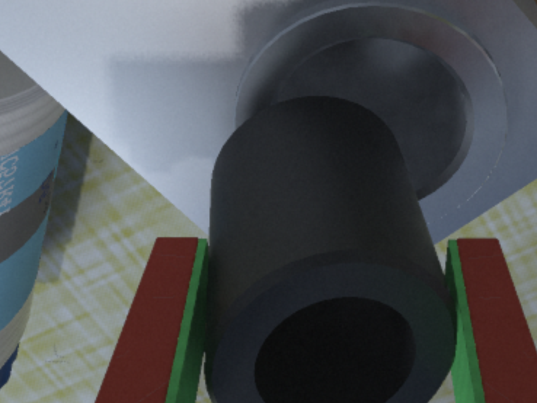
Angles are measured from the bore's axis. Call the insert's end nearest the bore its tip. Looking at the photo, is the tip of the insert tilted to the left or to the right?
To the left.
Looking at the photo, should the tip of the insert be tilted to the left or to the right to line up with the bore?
To the right.
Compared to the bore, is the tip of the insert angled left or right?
Left.
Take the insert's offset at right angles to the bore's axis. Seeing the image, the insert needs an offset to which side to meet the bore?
The right
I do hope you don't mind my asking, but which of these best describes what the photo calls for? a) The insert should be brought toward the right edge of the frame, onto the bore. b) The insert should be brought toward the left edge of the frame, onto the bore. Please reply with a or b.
a
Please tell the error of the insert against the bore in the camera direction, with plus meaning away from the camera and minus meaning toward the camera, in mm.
+8.1 mm
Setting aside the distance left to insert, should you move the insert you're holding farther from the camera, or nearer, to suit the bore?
Nearer
